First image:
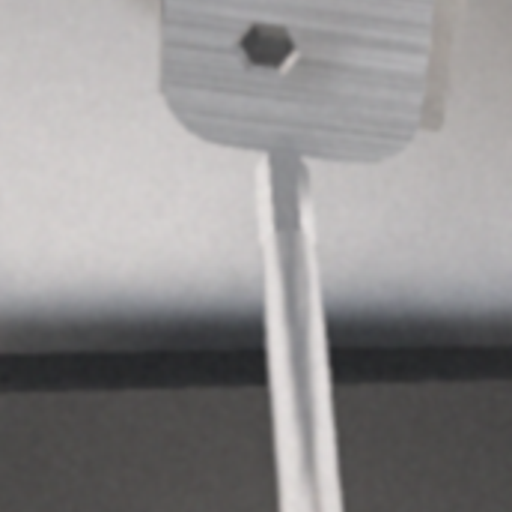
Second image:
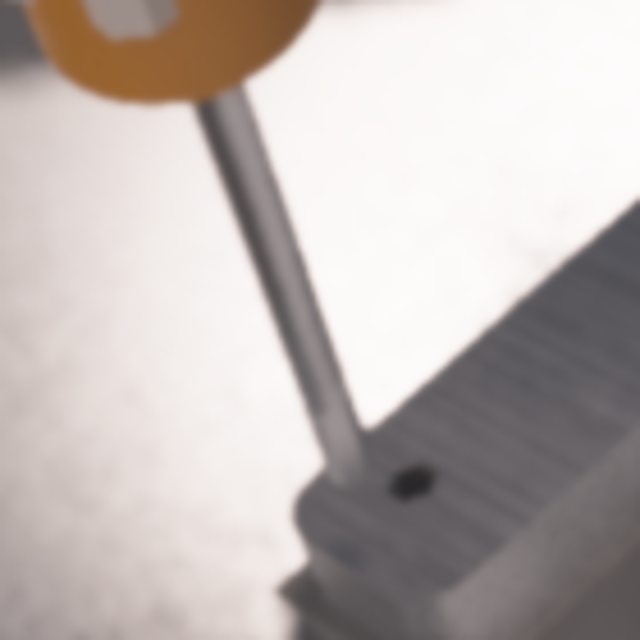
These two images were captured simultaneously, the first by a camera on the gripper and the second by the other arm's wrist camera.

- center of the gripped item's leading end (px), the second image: [352, 470]
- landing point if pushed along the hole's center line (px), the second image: [381, 534]
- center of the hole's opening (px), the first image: [265, 49]

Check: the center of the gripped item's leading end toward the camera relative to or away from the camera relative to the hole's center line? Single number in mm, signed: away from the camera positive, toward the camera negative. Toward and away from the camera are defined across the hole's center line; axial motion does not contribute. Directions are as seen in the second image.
-4.8

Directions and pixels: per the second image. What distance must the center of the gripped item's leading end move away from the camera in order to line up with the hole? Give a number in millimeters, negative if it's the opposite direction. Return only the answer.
4.8
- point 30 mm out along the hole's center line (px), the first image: [204, 286]
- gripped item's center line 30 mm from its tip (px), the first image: [304, 443]
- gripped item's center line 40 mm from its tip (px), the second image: [227, 120]

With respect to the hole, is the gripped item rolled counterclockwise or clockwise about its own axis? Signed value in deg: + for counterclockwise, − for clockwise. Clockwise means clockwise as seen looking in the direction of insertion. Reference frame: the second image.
5
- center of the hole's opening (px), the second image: [411, 478]

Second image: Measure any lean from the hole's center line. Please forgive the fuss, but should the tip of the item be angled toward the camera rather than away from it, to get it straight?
Yes

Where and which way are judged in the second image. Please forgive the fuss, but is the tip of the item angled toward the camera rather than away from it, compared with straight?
No
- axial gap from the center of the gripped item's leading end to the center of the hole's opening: 7.5 mm

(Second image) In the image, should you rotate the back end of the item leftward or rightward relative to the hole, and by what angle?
Leftward, 3°

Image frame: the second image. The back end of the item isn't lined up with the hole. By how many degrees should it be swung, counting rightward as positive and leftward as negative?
-3°
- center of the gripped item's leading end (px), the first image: [281, 167]
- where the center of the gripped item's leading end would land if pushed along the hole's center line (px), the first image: [293, 113]

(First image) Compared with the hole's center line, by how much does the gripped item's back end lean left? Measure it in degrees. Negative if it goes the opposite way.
-11

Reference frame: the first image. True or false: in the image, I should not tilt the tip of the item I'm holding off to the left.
True
